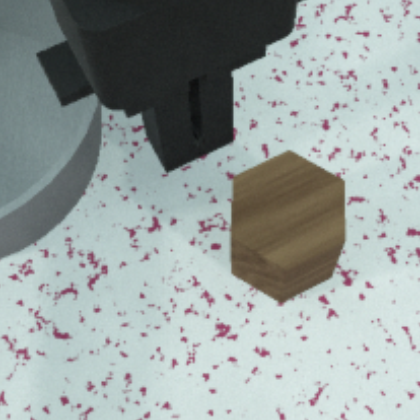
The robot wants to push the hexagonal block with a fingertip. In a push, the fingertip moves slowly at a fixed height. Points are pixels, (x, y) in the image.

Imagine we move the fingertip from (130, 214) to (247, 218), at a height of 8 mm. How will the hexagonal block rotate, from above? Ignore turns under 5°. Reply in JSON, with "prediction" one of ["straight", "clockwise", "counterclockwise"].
{"prediction": "clockwise"}
